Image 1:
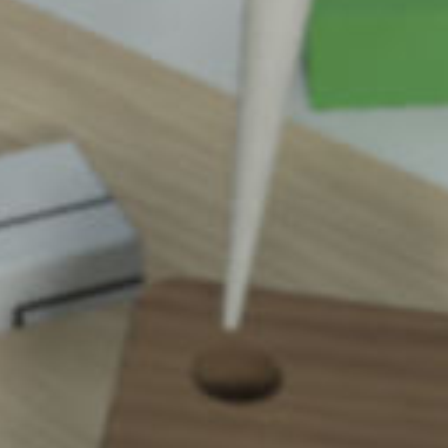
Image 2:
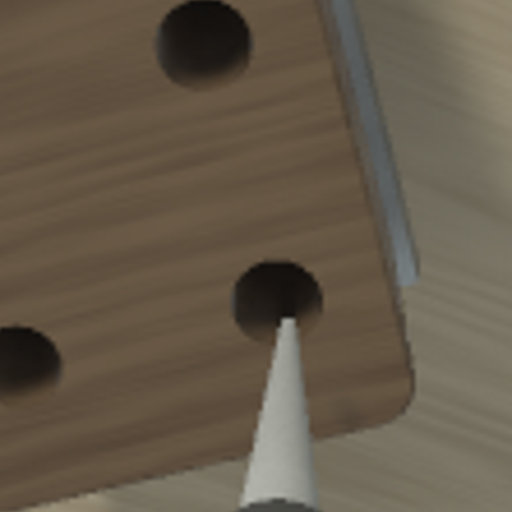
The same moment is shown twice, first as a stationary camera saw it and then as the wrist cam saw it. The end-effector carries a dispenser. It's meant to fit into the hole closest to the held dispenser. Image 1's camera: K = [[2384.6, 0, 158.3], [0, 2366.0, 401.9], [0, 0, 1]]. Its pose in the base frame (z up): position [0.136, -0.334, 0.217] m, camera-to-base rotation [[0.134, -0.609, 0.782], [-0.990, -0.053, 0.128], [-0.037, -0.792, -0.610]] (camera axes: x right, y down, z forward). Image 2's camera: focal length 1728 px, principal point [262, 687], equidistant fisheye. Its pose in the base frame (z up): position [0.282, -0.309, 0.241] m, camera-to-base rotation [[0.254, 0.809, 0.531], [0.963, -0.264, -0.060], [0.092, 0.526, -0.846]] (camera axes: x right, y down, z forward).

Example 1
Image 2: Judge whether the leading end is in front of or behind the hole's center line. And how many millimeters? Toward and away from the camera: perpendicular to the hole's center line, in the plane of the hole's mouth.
In front, 0.2 mm
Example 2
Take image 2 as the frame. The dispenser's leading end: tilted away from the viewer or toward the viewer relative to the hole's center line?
Toward
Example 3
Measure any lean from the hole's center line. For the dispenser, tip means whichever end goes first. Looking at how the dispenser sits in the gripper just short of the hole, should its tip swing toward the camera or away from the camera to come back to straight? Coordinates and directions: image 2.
Its tip should swing 2° away from the camera.
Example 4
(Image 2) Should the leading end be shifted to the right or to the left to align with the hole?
Left
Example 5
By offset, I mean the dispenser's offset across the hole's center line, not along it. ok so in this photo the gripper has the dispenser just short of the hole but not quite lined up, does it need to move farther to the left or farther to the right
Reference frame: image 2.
farther to the left
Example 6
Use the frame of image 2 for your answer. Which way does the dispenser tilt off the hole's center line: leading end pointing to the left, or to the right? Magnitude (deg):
Right, 1 degree
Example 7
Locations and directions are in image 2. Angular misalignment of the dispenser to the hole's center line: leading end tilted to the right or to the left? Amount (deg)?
Right, 1 degree
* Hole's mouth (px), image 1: [236, 375]
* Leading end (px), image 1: [230, 324]
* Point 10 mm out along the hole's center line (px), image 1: [244, 303]
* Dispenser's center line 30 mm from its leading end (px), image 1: [263, 90]
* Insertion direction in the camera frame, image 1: [-0.07, 0.78, 0.62]
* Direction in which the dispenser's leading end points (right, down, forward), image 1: [-0.10, 0.79, 0.60]
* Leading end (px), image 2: [288, 323]
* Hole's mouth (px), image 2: [276, 303]
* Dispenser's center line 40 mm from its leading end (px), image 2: [280, 498]
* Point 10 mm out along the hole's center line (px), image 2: [276, 335]
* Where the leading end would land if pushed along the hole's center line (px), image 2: [288, 302]
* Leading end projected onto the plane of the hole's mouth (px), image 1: [224, 372]
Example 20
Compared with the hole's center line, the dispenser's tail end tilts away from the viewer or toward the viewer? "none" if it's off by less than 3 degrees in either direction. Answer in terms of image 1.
none
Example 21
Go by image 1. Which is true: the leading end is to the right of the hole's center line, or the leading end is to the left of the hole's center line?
Left
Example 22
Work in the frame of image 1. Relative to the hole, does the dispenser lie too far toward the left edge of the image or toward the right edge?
It lies too far toward the left edge.
